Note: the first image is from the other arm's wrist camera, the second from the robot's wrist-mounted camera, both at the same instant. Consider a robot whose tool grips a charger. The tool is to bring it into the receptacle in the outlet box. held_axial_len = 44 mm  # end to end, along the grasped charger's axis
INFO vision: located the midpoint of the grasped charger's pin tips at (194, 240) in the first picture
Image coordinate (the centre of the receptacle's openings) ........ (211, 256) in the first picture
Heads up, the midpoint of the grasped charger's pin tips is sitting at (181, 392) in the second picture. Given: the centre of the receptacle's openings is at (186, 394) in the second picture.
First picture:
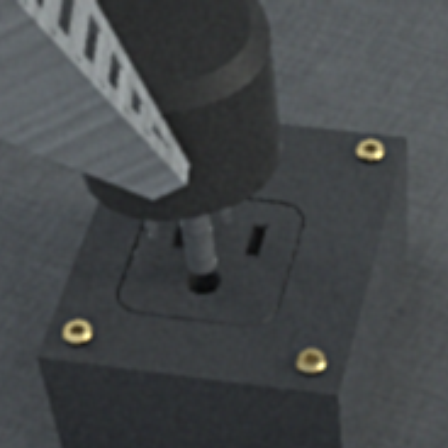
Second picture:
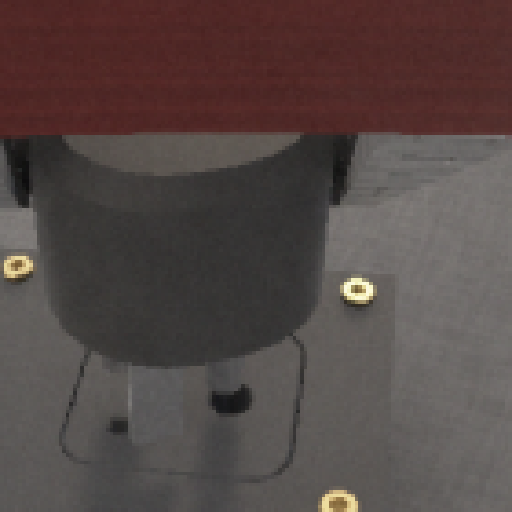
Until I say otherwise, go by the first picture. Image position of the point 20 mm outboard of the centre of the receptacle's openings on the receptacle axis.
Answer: (198, 163)
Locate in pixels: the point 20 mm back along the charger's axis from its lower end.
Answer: (179, 149)
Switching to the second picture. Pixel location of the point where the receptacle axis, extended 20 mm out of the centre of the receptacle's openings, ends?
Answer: (179, 278)
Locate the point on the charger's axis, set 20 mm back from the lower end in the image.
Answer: (180, 274)
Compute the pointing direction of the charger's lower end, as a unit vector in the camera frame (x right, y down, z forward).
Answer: [0.02, 0.73, 0.69]
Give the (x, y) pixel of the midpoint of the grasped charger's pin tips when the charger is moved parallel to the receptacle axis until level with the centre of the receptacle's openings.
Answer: (182, 409)
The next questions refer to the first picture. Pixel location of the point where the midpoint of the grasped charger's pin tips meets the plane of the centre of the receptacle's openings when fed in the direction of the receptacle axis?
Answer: (196, 254)
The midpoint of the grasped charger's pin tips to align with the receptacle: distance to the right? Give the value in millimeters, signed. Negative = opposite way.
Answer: 2
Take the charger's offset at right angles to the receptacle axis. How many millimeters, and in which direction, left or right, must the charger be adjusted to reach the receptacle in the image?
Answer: 2 mm, right
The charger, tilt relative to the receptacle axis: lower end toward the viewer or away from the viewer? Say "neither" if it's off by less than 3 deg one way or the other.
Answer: neither
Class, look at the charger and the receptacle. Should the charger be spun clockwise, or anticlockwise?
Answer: clockwise
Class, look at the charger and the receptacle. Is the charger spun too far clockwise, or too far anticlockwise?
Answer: anticlockwise
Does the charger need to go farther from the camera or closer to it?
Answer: Closer to the camera, by 1 mm.
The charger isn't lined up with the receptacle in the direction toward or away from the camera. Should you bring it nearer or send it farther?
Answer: Nearer
